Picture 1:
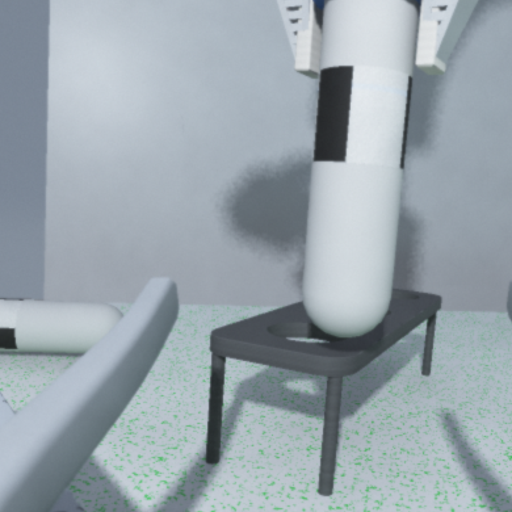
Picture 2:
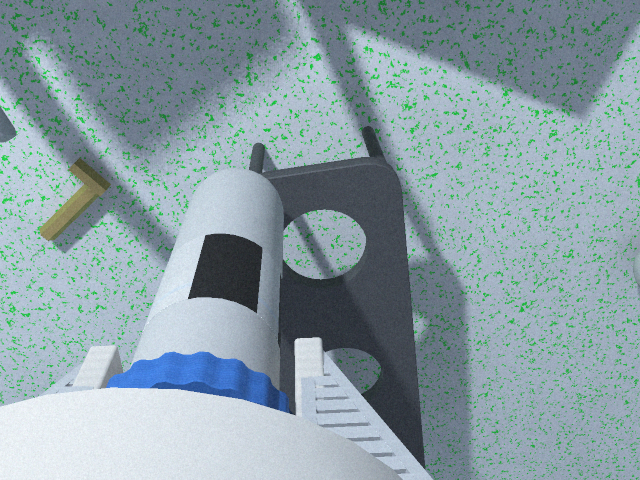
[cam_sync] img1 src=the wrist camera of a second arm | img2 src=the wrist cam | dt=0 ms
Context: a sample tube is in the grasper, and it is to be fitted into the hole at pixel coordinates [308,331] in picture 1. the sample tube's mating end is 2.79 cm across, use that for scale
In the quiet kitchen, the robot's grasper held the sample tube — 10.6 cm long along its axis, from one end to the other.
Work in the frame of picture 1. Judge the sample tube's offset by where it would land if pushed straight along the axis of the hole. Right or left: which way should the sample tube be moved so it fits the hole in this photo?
left

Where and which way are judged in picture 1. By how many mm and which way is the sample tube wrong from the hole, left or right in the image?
11.7 mm right

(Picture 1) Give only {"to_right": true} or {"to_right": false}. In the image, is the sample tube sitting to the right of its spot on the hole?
{"to_right": true}

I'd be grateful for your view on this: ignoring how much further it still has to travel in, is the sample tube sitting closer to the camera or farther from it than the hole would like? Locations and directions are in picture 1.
closer
